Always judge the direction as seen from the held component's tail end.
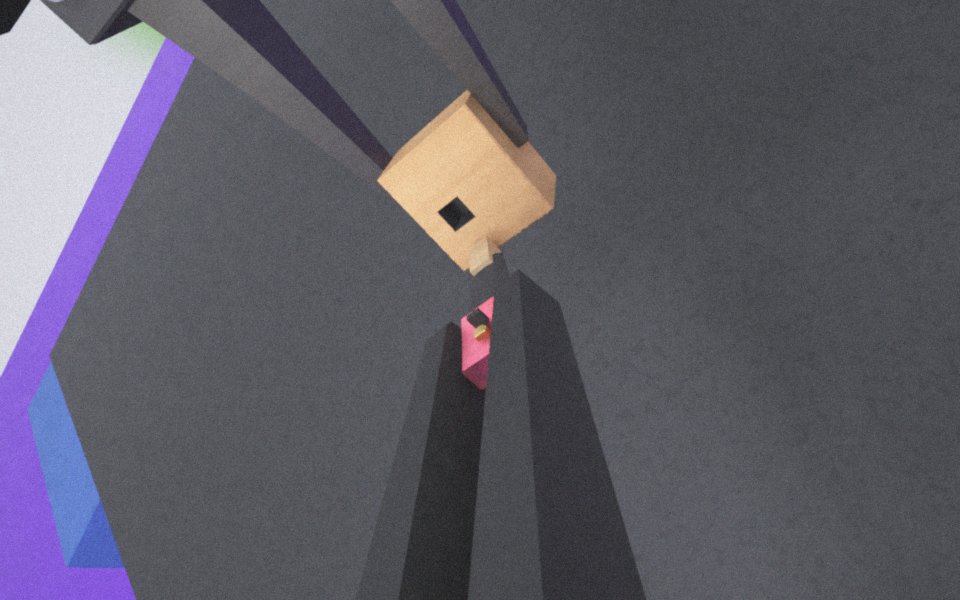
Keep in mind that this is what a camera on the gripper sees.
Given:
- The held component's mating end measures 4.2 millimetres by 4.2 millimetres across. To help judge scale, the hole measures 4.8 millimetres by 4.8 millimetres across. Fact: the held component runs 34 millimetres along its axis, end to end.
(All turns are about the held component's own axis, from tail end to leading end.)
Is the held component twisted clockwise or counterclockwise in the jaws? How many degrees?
clockwise, 6 degrees
